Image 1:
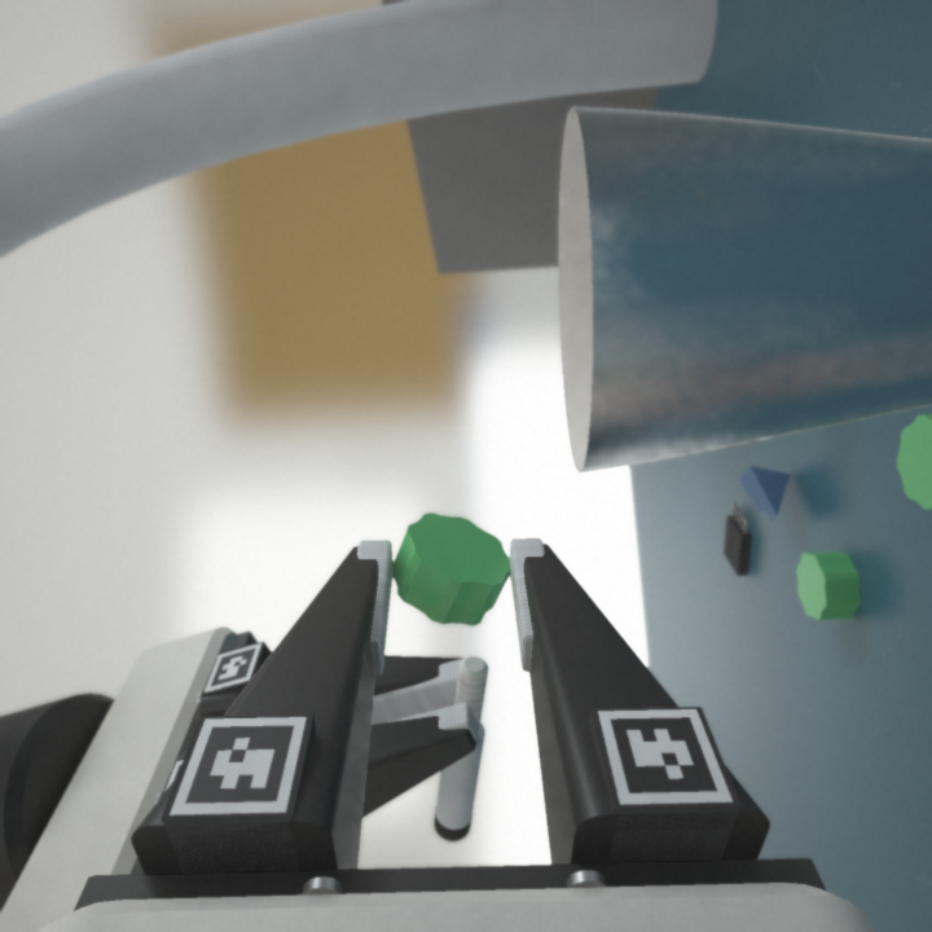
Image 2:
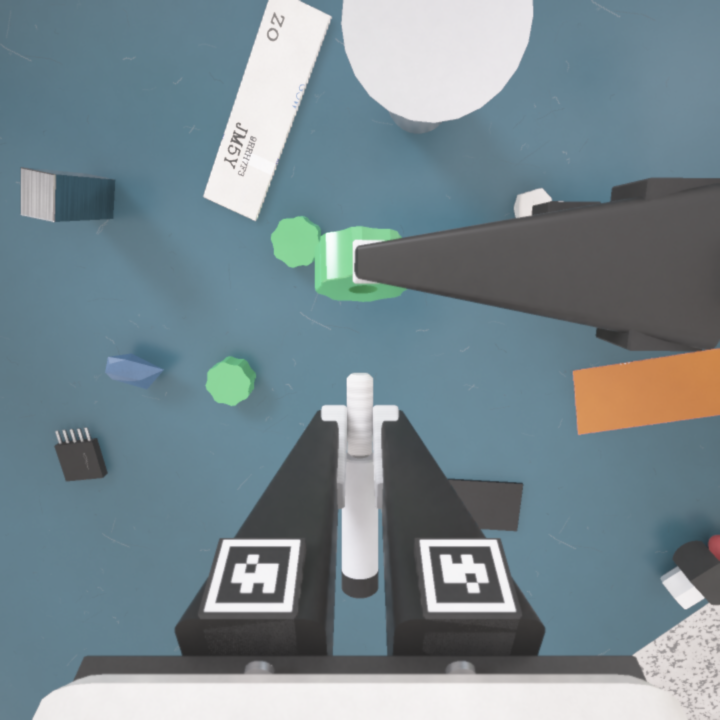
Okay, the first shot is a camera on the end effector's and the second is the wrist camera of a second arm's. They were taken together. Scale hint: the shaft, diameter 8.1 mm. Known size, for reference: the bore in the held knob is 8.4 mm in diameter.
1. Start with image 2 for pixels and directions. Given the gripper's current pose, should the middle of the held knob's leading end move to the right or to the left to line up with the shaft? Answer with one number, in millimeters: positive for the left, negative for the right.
0.9

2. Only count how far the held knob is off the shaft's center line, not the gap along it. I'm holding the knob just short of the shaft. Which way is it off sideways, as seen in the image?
Right.

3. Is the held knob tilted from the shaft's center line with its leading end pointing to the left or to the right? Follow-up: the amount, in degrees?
Right, 2 degrees

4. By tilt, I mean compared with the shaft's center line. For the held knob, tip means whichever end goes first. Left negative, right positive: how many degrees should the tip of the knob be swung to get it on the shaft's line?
-2°

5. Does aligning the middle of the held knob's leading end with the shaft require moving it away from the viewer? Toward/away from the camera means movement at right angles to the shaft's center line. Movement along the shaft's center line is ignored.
Yes

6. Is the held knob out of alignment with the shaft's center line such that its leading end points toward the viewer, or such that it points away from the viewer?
Toward

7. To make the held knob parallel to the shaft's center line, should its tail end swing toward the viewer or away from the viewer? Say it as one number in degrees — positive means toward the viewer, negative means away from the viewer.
16

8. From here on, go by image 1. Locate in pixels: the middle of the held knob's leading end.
(442, 588)

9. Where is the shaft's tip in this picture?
(474, 663)

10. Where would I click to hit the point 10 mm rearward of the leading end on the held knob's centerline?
(456, 557)

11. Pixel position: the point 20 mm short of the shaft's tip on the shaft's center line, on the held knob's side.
(482, 607)

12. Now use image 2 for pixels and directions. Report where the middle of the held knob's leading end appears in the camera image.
(363, 289)

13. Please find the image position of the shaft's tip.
(360, 374)

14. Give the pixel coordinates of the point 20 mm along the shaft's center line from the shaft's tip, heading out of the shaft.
(360, 310)

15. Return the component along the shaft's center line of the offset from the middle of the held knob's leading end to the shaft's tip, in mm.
26.2 mm

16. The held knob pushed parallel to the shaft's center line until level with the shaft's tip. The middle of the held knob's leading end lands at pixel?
(363, 379)

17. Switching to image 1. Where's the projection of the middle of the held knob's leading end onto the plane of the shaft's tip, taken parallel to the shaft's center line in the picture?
(434, 664)
